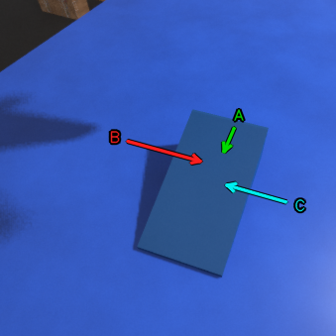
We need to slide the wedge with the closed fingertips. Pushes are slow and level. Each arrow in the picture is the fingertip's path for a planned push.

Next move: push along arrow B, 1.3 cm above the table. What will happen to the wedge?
It slides, and turns clockwise by about 15° (seen from above).
